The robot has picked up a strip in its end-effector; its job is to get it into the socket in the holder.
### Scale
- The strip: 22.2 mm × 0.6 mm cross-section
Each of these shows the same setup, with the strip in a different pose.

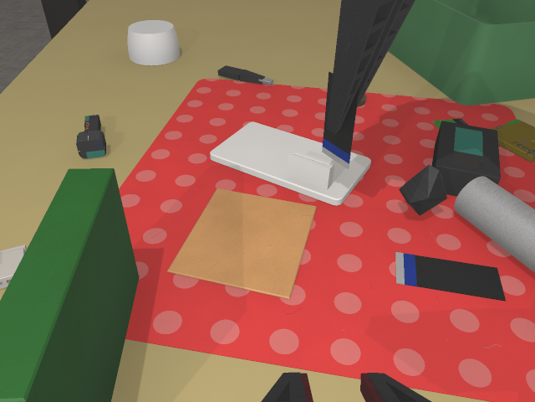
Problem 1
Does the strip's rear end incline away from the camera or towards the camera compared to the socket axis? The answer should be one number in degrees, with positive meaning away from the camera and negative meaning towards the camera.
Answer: -3
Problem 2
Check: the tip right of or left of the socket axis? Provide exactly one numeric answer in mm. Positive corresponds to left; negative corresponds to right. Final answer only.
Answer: -14
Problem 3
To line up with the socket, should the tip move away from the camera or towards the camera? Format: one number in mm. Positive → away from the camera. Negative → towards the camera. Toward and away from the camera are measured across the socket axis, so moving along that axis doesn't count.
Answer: 5
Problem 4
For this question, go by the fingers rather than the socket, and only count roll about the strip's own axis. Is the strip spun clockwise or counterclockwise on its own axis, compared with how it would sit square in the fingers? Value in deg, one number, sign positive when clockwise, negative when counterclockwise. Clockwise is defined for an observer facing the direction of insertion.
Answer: 19
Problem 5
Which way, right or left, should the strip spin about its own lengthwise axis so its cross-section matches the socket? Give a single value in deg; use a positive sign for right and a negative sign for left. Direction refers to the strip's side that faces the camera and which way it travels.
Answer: 22

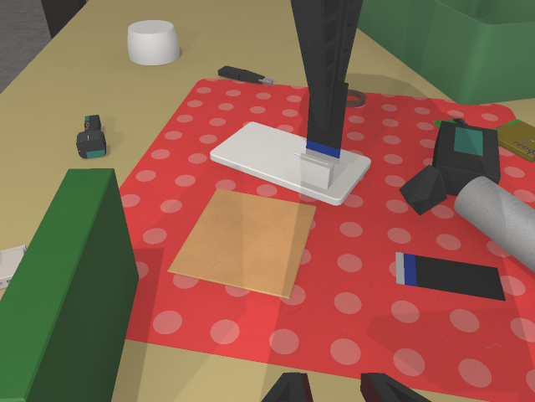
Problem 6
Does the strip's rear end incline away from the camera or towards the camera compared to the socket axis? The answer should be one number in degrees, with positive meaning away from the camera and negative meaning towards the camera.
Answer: -1
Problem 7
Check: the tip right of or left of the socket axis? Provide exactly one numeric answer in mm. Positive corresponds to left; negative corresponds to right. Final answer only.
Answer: -7
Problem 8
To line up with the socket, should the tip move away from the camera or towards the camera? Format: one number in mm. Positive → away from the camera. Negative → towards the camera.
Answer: -2
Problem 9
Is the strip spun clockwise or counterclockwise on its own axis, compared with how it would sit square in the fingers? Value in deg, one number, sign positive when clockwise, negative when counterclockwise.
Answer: 0
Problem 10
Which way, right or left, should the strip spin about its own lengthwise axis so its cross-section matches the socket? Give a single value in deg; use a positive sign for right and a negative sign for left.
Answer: 0

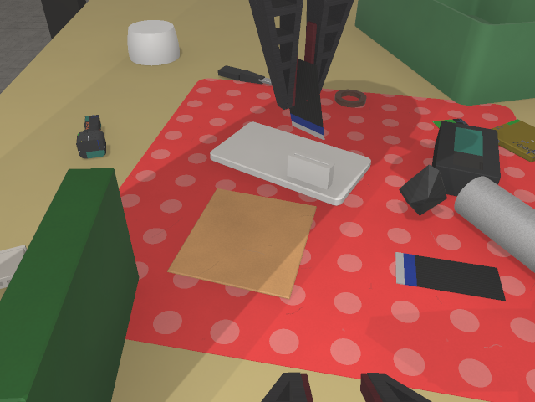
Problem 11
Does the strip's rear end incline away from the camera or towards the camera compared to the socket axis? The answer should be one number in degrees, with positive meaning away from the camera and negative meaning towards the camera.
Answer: -19
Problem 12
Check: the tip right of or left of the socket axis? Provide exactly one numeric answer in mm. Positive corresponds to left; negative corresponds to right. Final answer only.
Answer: 3
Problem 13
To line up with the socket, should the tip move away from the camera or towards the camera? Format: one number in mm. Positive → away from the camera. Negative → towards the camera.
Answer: 7
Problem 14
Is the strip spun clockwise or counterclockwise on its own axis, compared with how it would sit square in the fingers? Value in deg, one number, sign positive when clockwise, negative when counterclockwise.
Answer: -16
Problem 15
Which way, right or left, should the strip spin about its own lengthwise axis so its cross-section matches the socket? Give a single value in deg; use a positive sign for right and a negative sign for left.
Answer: 9

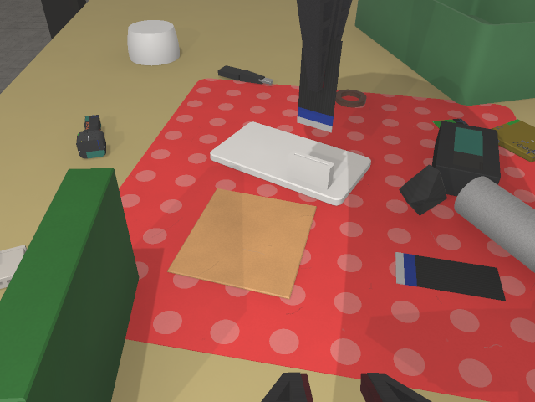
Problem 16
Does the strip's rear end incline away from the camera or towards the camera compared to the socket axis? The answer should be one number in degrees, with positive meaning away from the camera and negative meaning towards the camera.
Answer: 0
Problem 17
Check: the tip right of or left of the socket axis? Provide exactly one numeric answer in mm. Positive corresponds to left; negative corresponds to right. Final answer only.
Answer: 0
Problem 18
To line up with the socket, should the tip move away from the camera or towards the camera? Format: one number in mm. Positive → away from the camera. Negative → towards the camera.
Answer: 0
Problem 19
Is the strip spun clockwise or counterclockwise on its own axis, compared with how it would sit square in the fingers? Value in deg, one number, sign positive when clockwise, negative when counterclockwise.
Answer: 0
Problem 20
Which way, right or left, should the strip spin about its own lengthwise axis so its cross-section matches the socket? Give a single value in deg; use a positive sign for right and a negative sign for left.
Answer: 0

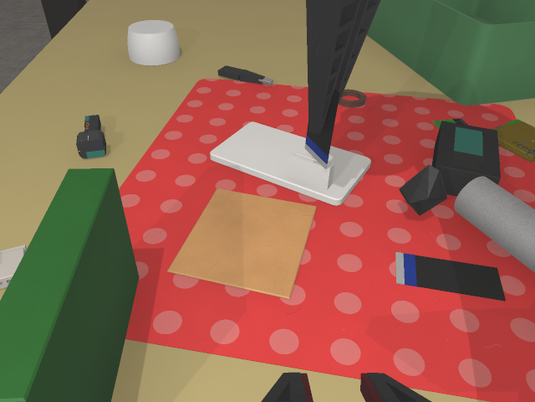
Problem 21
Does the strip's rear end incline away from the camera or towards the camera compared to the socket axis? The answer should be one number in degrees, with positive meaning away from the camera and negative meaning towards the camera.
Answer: -7
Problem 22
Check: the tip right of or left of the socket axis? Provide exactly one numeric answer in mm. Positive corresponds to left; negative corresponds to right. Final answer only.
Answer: -3
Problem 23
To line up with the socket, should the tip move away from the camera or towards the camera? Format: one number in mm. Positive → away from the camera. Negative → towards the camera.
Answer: 1
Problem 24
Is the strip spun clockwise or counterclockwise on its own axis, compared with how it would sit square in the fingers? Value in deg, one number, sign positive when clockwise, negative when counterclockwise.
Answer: 28
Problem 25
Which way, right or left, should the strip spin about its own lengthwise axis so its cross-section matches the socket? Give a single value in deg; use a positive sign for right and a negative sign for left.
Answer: 28

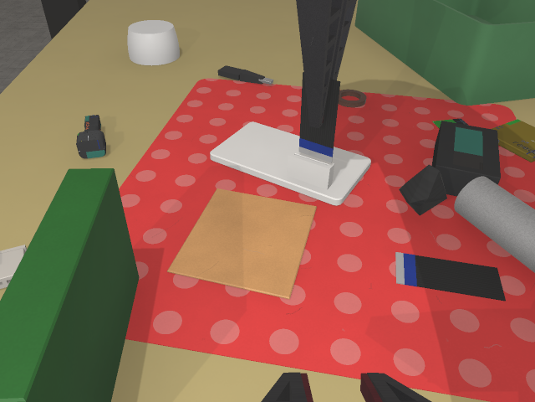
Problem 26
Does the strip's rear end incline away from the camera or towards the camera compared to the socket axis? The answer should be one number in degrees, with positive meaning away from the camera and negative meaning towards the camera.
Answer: -3
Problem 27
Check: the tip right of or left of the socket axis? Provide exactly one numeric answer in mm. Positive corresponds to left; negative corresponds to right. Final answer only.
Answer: -2
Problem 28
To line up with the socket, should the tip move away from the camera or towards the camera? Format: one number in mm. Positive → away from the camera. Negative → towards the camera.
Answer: 1
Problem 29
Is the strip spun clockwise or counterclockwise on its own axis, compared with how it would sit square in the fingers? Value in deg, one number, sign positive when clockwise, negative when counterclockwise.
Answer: 8
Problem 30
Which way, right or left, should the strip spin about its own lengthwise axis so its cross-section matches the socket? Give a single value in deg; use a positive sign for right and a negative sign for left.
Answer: 1

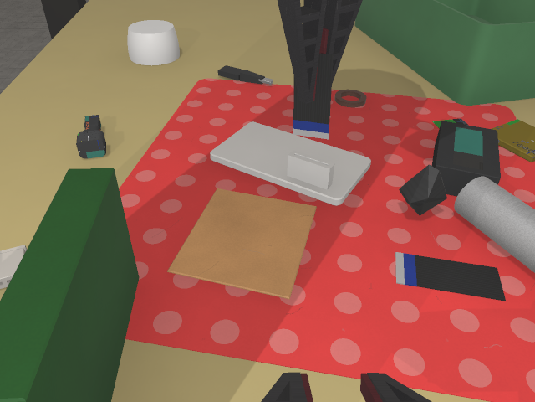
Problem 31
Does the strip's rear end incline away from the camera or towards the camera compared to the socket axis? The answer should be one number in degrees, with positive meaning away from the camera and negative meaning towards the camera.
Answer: 1
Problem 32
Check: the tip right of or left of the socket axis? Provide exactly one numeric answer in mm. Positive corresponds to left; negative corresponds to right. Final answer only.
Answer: 1
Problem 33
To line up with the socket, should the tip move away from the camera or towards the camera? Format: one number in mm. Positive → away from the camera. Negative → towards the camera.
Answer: -10
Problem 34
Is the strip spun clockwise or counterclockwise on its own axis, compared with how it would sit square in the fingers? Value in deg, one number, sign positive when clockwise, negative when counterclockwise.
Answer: -32
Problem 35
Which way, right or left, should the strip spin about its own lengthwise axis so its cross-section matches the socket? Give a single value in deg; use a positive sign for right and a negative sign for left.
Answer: -12
